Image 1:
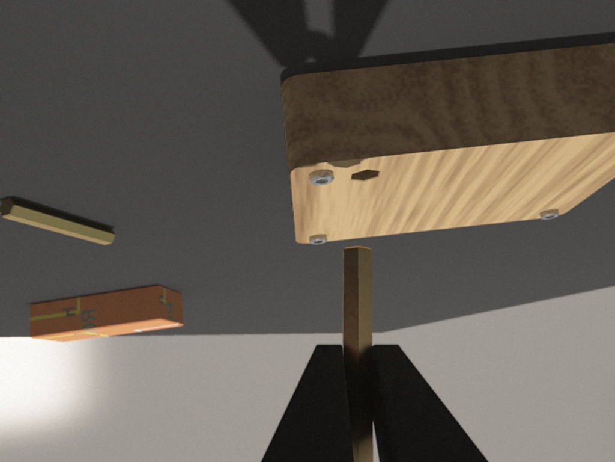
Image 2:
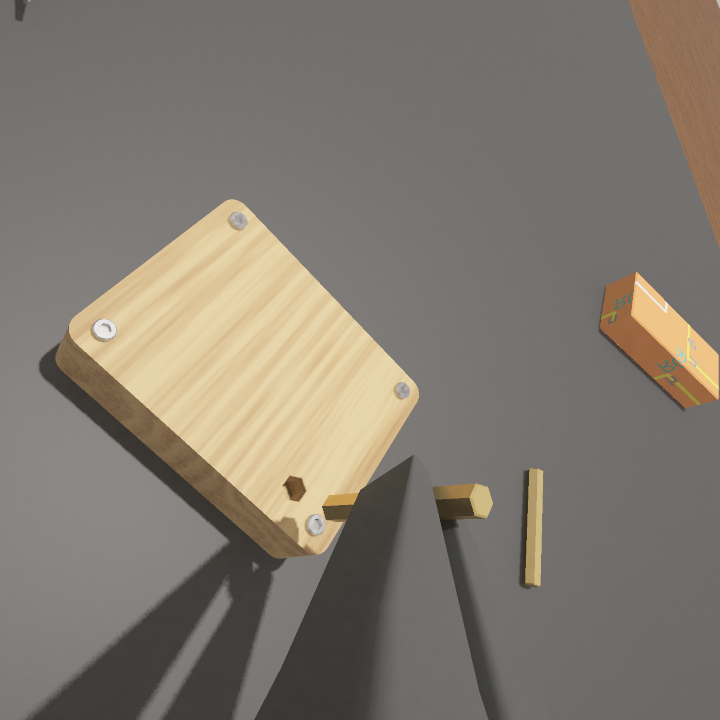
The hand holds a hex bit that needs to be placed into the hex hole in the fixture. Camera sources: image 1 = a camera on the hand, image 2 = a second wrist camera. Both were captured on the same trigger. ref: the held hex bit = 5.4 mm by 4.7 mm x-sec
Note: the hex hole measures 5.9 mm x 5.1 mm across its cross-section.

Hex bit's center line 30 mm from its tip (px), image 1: (357, 433)

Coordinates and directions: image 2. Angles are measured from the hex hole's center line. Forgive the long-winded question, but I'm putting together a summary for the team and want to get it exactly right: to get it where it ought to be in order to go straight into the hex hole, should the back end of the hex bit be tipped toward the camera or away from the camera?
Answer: Toward

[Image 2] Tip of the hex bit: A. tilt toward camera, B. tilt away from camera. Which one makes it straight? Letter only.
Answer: B
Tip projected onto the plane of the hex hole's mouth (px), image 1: (346, 169)

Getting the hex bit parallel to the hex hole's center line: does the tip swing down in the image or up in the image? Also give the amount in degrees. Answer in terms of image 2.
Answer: Down, 6°

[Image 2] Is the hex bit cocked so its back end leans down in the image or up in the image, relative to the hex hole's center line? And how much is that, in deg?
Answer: Down, 6°

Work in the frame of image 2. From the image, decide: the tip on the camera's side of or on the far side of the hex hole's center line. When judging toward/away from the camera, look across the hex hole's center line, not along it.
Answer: Camera's side
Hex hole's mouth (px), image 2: (294, 488)
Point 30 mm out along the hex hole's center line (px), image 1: (389, 338)

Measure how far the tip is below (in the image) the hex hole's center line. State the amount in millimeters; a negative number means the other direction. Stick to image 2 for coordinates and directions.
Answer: +5.8

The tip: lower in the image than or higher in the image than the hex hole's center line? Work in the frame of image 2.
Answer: Lower
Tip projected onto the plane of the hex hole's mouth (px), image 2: (296, 516)
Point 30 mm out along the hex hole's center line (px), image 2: (373, 464)
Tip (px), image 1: (357, 249)
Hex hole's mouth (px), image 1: (365, 175)
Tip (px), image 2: (331, 508)
